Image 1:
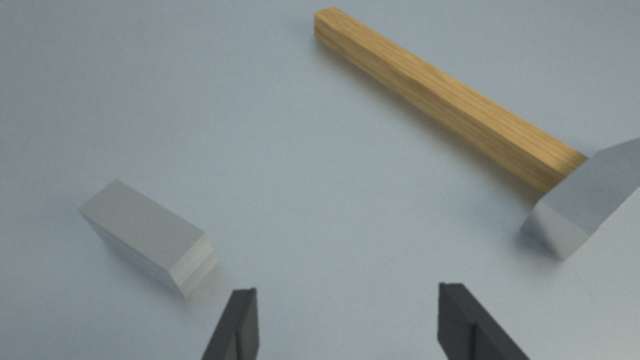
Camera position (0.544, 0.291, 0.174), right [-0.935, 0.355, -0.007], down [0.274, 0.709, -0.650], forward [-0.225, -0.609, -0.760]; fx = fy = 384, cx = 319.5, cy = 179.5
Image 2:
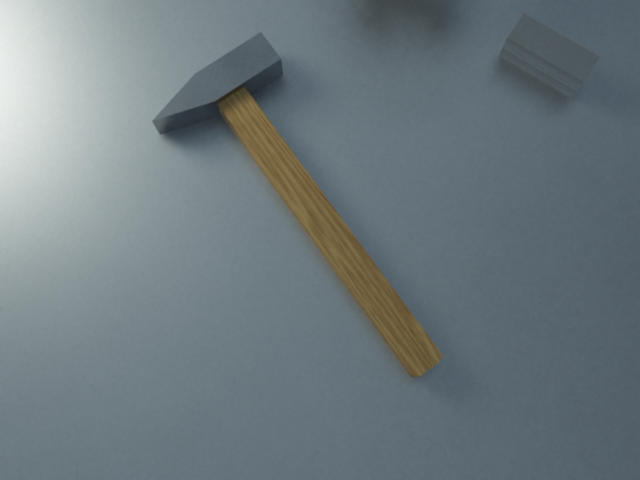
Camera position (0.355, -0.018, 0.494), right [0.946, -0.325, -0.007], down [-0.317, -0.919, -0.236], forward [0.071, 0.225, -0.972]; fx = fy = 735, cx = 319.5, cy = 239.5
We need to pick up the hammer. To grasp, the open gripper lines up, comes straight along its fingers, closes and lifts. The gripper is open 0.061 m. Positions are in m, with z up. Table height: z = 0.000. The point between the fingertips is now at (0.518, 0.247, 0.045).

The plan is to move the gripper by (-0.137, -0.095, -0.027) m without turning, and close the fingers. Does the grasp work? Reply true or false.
false
